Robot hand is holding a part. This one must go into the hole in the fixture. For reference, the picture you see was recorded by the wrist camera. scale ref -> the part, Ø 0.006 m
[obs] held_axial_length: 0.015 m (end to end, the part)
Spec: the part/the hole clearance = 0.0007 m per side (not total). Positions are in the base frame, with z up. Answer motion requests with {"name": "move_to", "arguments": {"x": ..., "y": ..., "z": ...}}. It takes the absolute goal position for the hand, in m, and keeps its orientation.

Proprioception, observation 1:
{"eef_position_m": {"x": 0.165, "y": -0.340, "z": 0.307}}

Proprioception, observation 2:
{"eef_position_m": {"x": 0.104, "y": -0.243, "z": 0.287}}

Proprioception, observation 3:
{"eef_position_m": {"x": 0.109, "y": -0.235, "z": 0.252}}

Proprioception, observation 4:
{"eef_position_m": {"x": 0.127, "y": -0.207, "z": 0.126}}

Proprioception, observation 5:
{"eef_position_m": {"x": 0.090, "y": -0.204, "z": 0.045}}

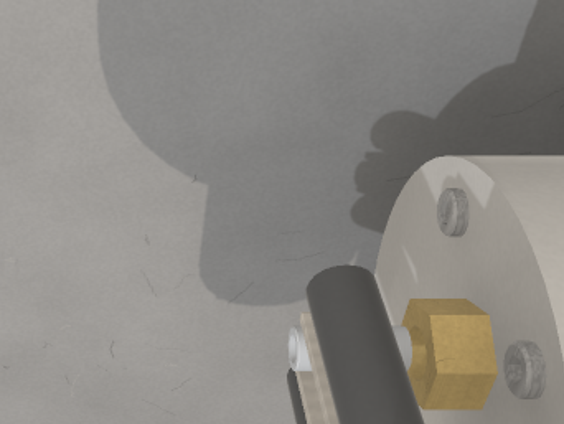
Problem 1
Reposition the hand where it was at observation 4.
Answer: {"name": "move_to", "arguments": {"x": 0.127, "y": -0.207, "z": 0.126}}
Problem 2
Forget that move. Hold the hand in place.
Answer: {"name": "move_to", "arguments": {"x": 0.090, "y": -0.204, "z": 0.045}}
